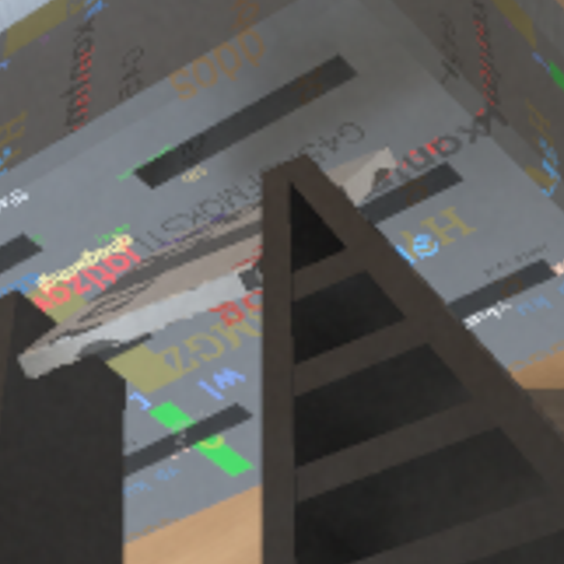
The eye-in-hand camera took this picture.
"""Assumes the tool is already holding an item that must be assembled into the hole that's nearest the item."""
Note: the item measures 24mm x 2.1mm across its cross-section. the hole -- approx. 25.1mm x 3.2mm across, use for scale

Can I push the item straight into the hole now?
Not yet. Swing the item's rear end 22.4° right and 27.3° away from the camera, pivoting on its leading end. Turn it 3.8° counterclockwise, as seen from its rear end. Move the item 4.0 mm left and 3.4 mm toward the camera. Then guide it straight in.

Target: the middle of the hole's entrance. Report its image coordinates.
[241, 124]

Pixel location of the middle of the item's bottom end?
[284, 200]

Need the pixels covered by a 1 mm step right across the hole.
10.4

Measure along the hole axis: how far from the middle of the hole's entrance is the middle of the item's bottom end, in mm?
6.8 mm

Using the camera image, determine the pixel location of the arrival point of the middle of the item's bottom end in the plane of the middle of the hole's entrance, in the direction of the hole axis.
[283, 149]
